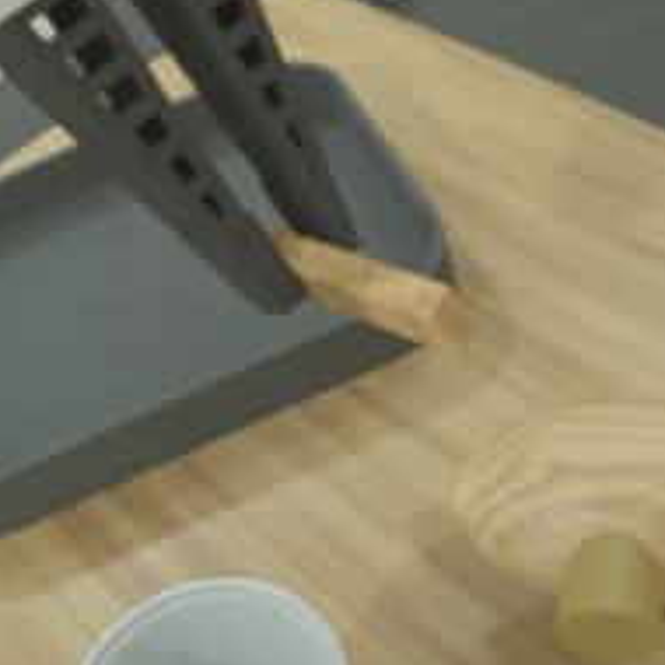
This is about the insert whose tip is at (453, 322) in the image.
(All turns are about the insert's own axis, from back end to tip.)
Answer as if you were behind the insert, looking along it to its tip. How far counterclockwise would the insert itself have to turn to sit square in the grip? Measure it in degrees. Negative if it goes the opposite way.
15

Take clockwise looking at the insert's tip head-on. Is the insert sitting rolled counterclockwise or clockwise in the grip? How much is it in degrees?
Counterclockwise, 15 degrees

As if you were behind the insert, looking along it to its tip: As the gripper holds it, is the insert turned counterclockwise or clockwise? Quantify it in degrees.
Clockwise, 15 degrees
